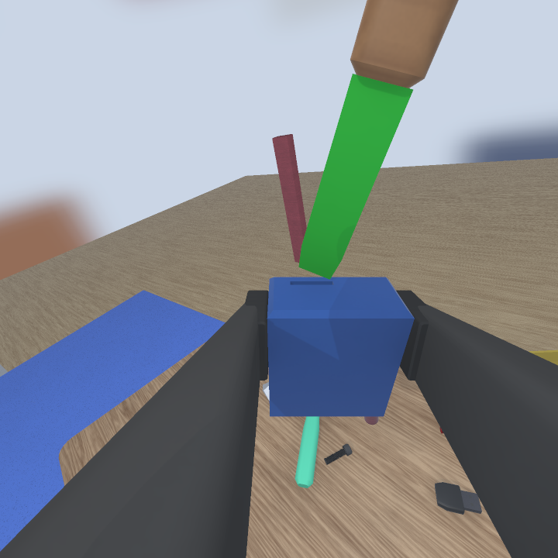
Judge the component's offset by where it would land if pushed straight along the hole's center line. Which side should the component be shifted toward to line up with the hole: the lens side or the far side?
the lens side
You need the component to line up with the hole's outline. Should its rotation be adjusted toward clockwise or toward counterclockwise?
It should be adjusted toward counterclockwise.
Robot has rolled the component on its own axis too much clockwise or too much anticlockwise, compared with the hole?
clockwise
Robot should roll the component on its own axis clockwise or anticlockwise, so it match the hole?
anticlockwise
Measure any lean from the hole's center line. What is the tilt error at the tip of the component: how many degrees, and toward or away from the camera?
7° away from the camera
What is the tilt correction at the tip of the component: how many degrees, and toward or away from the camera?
7° toward the camera
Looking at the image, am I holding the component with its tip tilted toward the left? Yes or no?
Yes
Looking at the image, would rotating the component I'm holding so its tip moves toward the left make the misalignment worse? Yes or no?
Yes
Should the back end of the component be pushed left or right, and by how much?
Left, 12°
